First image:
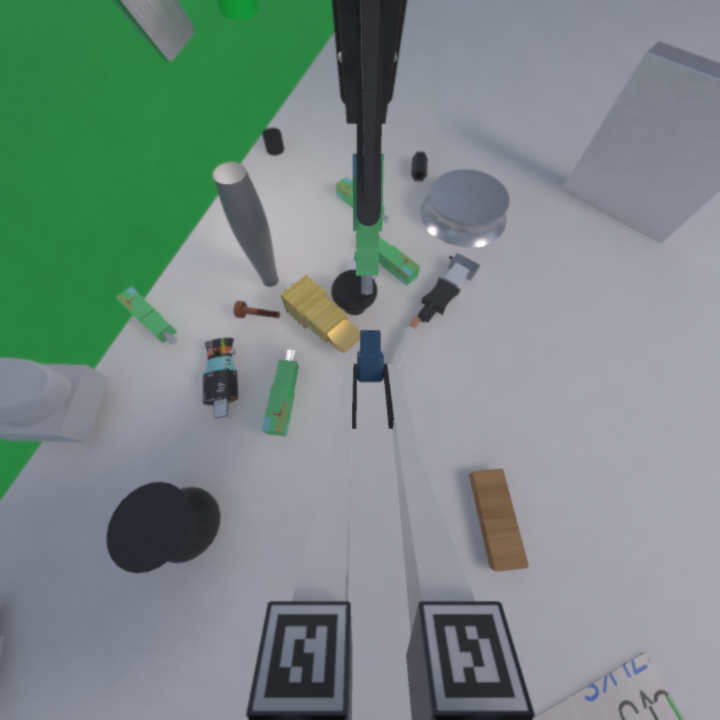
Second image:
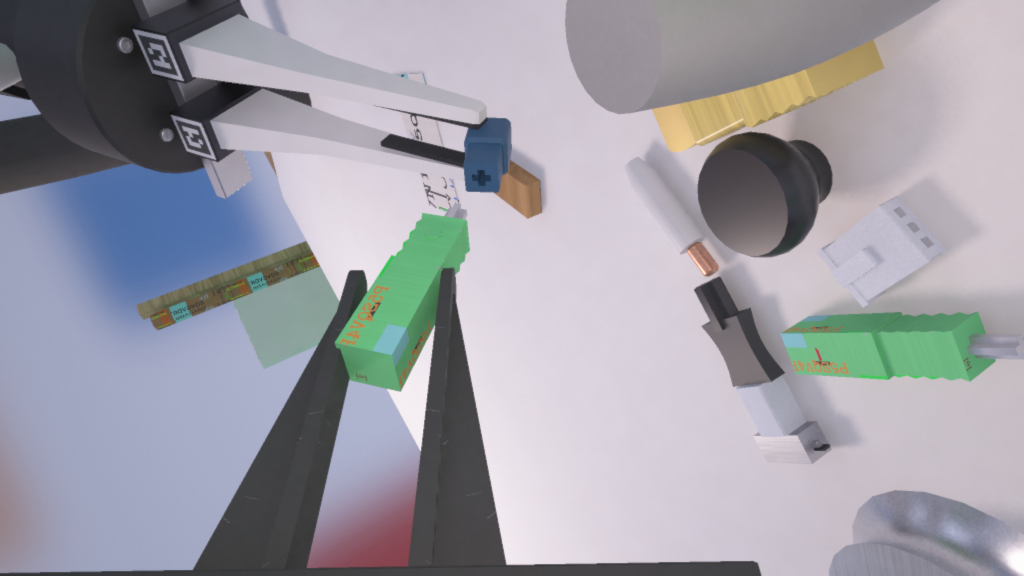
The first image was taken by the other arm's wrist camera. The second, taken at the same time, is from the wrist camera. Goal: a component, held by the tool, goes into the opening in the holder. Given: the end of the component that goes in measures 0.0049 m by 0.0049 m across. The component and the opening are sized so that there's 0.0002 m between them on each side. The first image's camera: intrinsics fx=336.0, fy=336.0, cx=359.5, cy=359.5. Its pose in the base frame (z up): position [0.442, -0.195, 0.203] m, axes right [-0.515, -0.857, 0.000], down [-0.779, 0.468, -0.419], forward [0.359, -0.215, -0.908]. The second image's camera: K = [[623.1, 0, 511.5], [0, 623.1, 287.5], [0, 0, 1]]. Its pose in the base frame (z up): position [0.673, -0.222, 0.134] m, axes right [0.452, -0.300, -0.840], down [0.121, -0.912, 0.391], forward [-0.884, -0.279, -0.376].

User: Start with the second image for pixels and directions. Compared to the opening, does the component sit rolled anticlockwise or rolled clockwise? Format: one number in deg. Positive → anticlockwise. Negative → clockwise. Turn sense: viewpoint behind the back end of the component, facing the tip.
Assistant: 0
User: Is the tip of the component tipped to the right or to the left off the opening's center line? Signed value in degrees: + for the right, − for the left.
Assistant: 10
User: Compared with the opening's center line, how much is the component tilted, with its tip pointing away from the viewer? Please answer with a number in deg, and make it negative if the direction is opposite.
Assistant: -3
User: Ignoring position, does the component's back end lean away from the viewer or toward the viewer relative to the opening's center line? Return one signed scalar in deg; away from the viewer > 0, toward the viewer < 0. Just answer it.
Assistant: 3
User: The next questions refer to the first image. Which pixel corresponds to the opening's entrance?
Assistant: x=370, y=331
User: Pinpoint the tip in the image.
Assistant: x=366, y=293
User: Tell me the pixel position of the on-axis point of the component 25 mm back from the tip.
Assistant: x=367, y=235
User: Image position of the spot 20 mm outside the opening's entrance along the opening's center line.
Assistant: x=370, y=289
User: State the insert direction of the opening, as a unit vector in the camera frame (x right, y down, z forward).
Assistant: [0.00, 0.97, 0.23]
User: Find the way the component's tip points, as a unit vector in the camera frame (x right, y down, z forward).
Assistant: [0.00, 0.91, 0.41]
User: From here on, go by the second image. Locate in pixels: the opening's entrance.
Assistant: x=481, y=178
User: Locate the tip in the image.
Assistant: x=458, y=210
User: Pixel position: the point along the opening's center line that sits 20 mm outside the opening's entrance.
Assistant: x=471, y=221
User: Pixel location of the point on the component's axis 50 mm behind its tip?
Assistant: x=377, y=351
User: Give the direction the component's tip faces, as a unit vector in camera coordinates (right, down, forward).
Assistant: [0.28, -0.67, 0.69]
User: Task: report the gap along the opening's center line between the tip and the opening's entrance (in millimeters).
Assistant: 18.2 mm
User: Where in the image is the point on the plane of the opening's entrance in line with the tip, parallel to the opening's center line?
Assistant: x=468, y=172
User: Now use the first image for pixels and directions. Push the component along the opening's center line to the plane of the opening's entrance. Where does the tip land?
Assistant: x=366, y=332
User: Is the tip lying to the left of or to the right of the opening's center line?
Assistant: left
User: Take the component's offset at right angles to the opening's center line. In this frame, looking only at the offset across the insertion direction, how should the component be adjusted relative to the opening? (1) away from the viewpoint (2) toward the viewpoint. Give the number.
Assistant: 1
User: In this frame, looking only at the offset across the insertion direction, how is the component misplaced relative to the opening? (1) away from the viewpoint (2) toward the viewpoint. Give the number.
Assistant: 2
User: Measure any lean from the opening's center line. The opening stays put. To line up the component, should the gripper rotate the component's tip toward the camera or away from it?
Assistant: Rotate the tip 11° toward the camera.
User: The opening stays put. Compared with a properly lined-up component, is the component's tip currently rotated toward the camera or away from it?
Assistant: The tip is rotated 11° away from the camera.
